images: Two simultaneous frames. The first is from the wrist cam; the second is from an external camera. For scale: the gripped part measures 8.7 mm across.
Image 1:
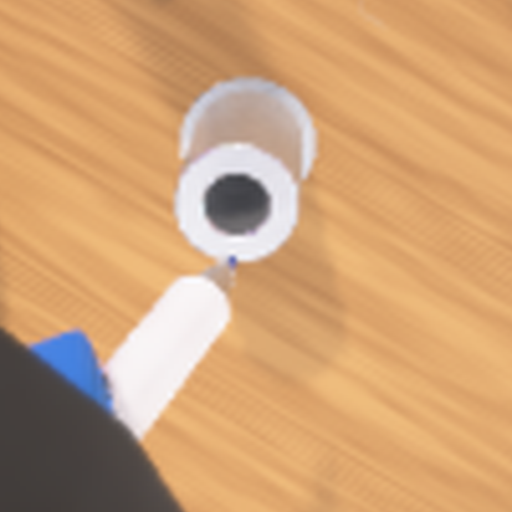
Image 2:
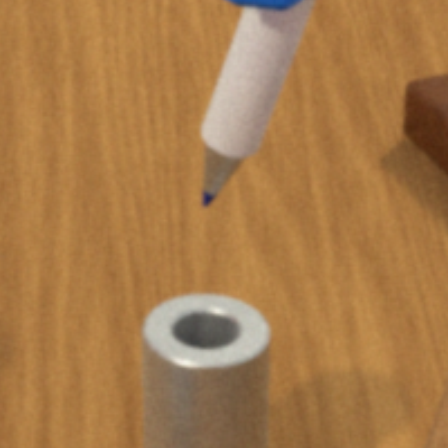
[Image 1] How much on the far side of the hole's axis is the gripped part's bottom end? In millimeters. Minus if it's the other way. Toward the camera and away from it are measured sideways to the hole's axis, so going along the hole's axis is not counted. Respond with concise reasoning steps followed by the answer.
Image 1: leading end at (234, 258), hole at (236, 205)
Image 2: leading end at (205, 205), hole at (206, 328)
Let g be the gap along the axis, d the offset away from image 1's camera, and s the offset to the right in image 1
s ≈ 1.1 mm
In image 1 it looks 7.3 mm out along the axis: 0.34 g + 0.94 d - 0.01 s = 7.3
In image 2 it looks 17.8 mm out along the axis: 0.83 g + 0.25 d + 0.5 s = 17.8
Solving: g = 20.7 mm, d = 0.3 mm
Answer: 0.3
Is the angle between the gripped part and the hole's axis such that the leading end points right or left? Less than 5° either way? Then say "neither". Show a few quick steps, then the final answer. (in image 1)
Leading end at (234, 258)
30 mm back along its center line: (147, 369)
If it were straight, that would be at (219, 352)
The difference has a component of 67.8 px left
At about 8.32 px/mm, that's 67.8 / 8.32 = 8.1 mm
Its tail end leans asin(8.1 / 30) = 16° that way, so its leading end points right
Answer: right
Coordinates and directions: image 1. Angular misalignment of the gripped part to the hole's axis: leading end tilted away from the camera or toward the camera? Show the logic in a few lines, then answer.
Leading end at (234, 258)
30 mm back along its center line: (147, 369)
If it were straight, that would be at (219, 352)
The difference has a component of 35.5 px away from the camera
At about 7.42 px/mm, that's 35.5 / 7.42 = 4.8 mm
Its tail end leans asin(4.8 / 30) = 9° that way, so its leading end points toward the camera
Answer: toward
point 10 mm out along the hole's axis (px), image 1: (231, 228)
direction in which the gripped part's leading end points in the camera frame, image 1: [0.46, -0.45, 0.77]
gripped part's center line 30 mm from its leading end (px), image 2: (262, 49)
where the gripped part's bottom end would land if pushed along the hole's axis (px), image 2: (204, 323)
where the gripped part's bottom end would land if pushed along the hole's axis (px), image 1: (243, 208)
